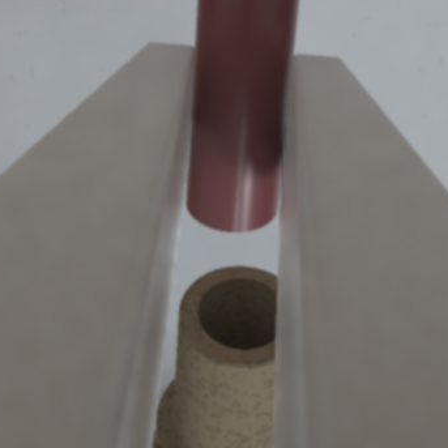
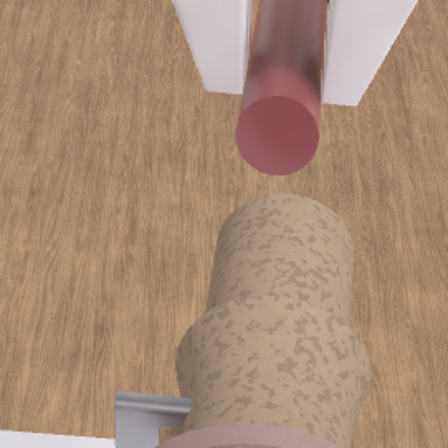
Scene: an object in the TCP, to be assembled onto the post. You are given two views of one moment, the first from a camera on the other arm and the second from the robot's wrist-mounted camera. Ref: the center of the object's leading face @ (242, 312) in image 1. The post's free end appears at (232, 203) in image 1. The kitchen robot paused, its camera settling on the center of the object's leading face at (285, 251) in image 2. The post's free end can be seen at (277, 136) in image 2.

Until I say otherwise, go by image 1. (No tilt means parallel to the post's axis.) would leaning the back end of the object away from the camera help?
no
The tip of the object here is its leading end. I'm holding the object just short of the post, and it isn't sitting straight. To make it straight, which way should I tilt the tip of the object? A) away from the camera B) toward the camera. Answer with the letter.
A
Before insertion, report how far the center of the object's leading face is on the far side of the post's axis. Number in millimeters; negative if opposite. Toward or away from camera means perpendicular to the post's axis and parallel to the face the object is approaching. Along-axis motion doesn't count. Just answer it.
5
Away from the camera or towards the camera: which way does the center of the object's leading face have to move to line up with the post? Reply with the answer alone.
Towards
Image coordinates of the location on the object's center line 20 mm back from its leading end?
(232, 414)
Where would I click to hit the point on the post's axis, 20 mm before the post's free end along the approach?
(221, 339)
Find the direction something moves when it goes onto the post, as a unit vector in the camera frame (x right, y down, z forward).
[0.08, -0.92, -0.38]
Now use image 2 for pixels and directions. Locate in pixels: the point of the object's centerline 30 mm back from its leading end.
(266, 434)
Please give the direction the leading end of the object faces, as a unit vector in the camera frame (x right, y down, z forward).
[0.07, -0.76, 0.65]
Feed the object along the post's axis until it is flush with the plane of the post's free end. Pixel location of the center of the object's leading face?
(292, 173)
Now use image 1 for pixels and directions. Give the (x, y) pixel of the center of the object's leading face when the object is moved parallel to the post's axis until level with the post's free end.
(254, 180)
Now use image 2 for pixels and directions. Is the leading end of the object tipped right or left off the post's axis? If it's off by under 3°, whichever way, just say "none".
none
